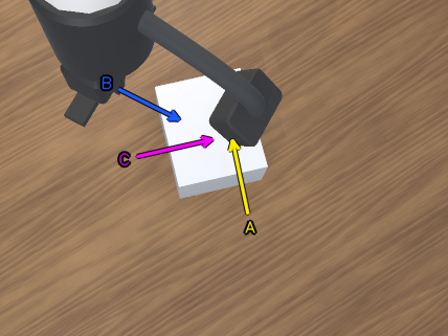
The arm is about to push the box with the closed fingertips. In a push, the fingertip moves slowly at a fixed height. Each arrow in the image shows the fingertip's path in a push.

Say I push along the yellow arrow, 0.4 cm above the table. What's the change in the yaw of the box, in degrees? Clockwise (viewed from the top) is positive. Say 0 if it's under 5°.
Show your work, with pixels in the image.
The push goes from [247, 213] to [232, 141].
In the image, it goes mostly up.
The center of mass is at [209, 134]. Projected to the push's height, it's at [208, 140].
The push's line passes right of the center of mass.
Pushing up, right of the center of mass, turns it counterclockwise.
Answer: -36
